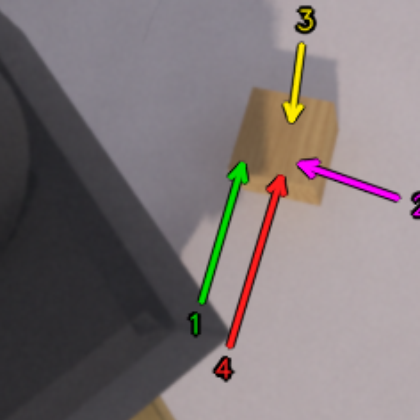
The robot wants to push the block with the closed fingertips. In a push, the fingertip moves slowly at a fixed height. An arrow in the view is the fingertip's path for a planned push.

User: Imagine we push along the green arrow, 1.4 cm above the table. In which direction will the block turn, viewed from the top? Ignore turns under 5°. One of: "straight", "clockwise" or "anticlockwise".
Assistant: clockwise

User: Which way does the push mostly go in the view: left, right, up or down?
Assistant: up

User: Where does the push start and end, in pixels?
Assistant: From (201, 301) to (242, 165)
